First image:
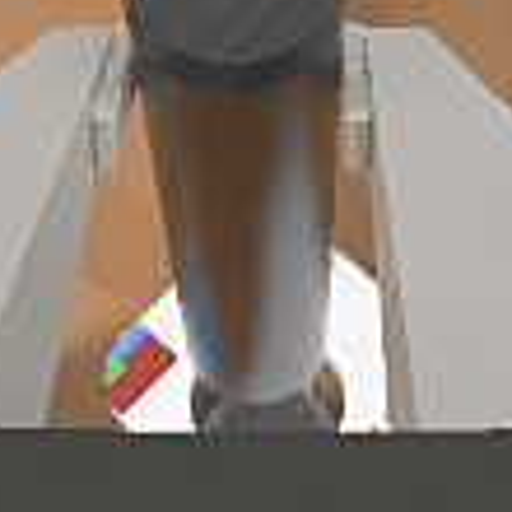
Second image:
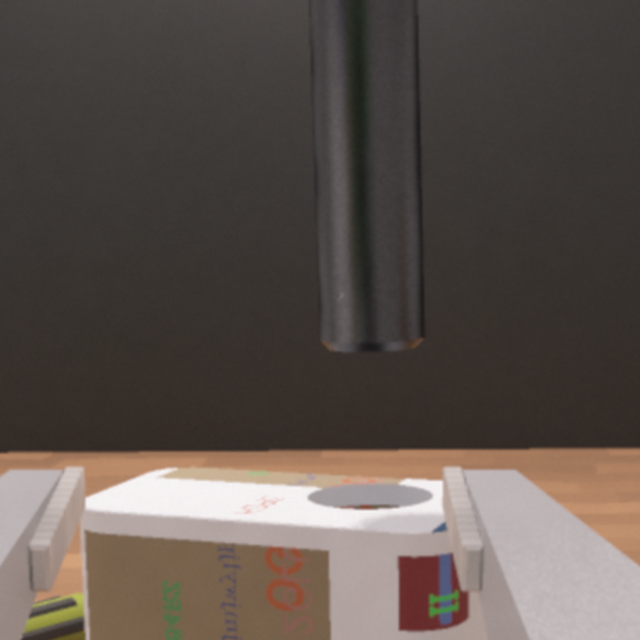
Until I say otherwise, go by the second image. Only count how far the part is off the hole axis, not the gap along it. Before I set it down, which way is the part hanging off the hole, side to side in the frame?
Right
